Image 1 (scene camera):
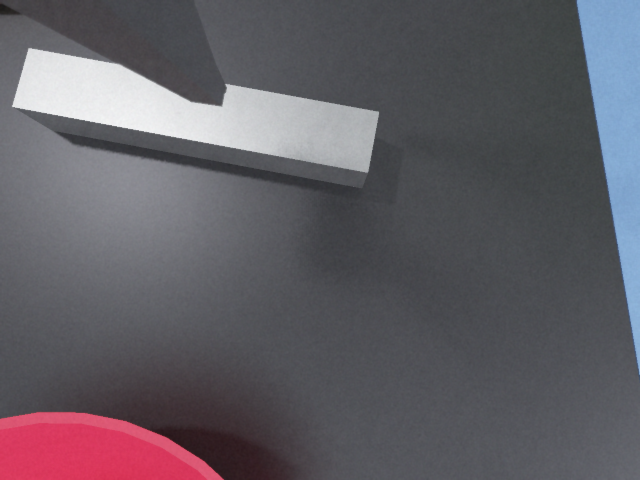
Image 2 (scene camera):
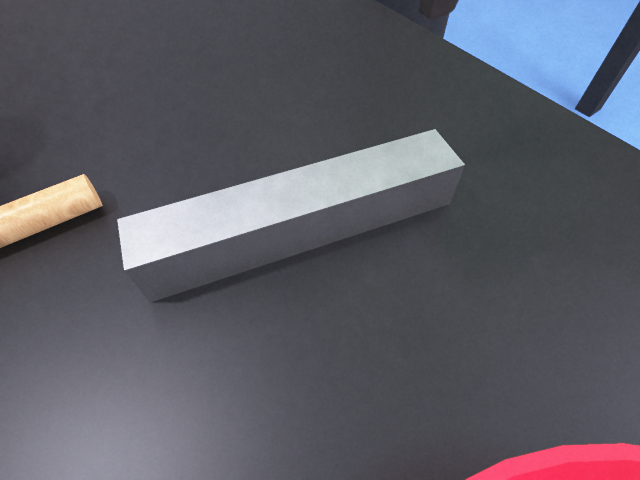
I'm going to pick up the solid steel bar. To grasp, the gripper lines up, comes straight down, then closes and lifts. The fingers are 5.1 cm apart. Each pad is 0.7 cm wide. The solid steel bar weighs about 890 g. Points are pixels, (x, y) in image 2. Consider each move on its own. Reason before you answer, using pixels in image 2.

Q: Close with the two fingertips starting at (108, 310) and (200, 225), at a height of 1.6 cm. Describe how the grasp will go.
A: Way in: a finger hits the solid steel bar at (201, 209).
Answer: A finger hits the solid steel bar on the way in.

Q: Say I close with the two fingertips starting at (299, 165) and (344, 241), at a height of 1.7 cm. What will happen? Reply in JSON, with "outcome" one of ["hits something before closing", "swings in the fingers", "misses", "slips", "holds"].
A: Way in: clear.
The fingers overlap it by 1.1 cm from their tips.
Width at the pads: 2.6 cm
Once gripped, the pads press on it head-on.
Weight: about 890 g
Center of mass: (300, 210), 1.0 cm horizontally from the middle of where it's gripped
The pads can hold that.
Answer: {"outcome": "holds"}

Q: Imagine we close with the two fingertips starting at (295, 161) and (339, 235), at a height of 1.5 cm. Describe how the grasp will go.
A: Way in: clear.
The fingers overlap it by 1.3 cm from their tips.
Width at the pads: 2.6 cm
Once gripped, the pads press on it head-on.
Weight: about 890 g
Center of mass: (300, 210), 1.0 cm horizontally from the middle of where it's gripped
The pads can hold that.
Answer: It's held firmly, and lifts cleanly.
